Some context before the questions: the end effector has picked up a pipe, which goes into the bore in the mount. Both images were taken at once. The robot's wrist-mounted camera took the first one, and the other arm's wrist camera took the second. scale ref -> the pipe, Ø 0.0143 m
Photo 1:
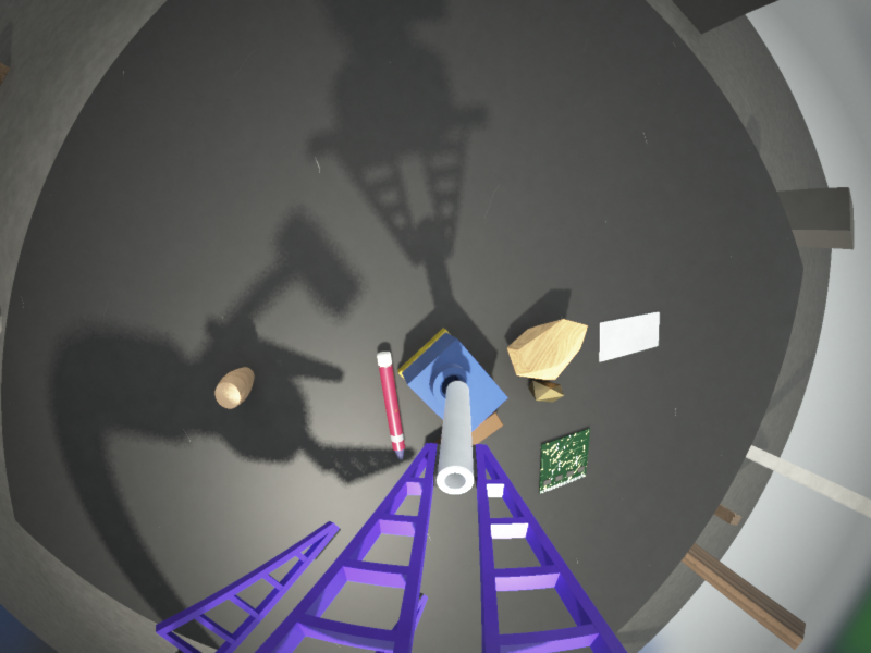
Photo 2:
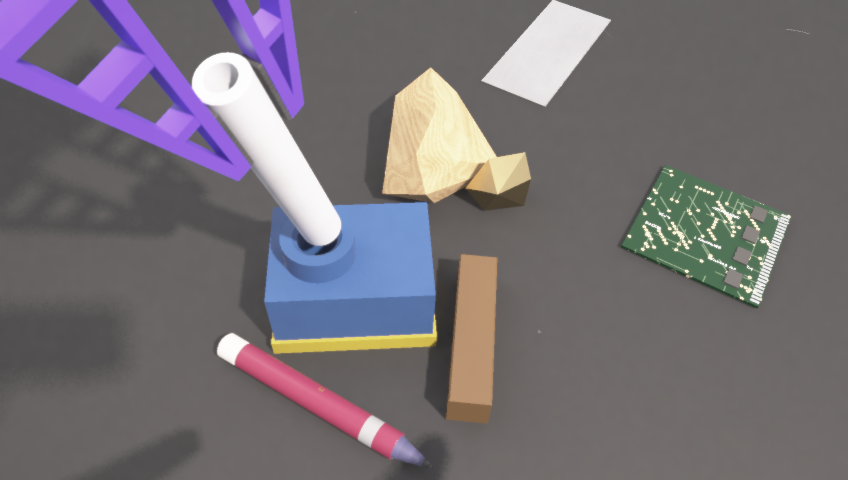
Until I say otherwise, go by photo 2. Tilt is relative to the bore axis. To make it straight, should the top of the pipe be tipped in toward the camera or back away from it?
It should be tipped 14.9 degrees back away from the camera.
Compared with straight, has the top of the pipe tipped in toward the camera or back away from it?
It has tipped 14.9 degrees in toward the camera.
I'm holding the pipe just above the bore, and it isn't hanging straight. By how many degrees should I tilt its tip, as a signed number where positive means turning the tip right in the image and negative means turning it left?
-11.5°
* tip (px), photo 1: (457, 391)
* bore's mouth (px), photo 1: (453, 387)
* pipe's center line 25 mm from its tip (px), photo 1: (457, 408)
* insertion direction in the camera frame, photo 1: [-0.25, -0.15, 0.96]
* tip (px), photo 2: (321, 226)
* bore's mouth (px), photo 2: (317, 236)
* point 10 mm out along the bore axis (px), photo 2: (314, 217)
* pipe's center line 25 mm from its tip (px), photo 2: (300, 196)
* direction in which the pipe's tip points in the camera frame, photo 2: [0.12, 0.36, 0.92]
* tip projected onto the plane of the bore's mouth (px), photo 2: (322, 235)
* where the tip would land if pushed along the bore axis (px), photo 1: (455, 389)
